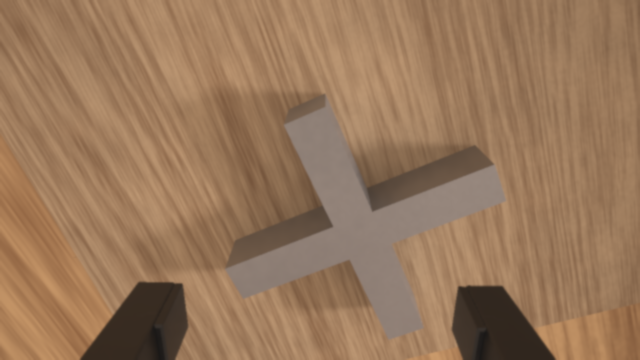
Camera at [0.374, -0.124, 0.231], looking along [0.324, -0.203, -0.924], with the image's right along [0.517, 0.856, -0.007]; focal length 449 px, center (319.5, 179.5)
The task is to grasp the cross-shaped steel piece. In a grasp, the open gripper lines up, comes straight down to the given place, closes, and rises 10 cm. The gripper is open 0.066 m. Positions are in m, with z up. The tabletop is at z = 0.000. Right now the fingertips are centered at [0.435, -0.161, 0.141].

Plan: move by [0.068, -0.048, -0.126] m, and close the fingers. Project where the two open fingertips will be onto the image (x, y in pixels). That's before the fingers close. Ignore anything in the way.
[253, 282] and [367, 283]

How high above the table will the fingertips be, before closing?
0.015 m

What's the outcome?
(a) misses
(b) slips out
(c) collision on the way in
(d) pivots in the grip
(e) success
c

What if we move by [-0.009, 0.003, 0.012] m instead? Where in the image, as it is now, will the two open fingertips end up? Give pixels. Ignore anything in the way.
[157, 304] and [466, 308]

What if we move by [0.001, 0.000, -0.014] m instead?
[202, 276] and [441, 279]

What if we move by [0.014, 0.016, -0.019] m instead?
[279, 272] and [507, 275]
